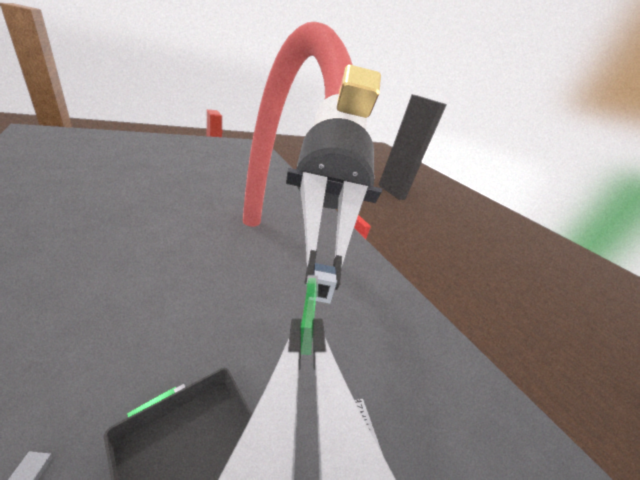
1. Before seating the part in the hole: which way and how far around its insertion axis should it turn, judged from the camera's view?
clockwise 12°
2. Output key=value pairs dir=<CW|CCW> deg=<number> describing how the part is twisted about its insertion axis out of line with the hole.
dir=CCW deg=12
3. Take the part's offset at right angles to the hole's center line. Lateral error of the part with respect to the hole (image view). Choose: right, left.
Left
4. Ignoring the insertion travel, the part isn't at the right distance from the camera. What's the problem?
It's too close to the camera.
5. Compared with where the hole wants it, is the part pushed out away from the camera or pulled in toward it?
Pulled in
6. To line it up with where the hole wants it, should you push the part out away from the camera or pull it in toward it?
Push out
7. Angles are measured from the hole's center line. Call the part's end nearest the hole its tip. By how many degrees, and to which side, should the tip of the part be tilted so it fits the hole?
2° to the left
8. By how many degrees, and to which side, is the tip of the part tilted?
2° to the right
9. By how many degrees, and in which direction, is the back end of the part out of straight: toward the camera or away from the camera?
8°, toward the camera
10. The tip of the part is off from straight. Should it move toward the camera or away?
toward
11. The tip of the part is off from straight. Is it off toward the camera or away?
away
